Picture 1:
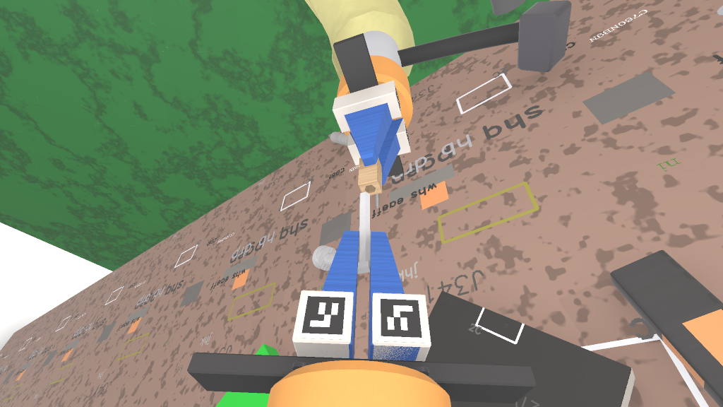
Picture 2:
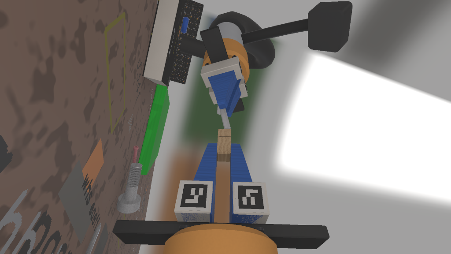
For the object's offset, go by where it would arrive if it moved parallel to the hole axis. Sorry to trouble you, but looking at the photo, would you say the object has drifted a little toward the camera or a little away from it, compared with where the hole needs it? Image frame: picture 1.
toward
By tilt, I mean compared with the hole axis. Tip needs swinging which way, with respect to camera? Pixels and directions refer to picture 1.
Away from the camera.
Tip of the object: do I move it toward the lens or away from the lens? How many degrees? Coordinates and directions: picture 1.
Away from the lens, 10°
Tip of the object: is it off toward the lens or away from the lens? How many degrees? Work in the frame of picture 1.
Toward the lens, 10°
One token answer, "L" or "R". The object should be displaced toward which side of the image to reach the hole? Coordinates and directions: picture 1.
R
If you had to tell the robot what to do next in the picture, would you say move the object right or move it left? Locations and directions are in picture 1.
I'd say move it right.
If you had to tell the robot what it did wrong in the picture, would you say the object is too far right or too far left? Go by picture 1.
I'd say it's too far left.
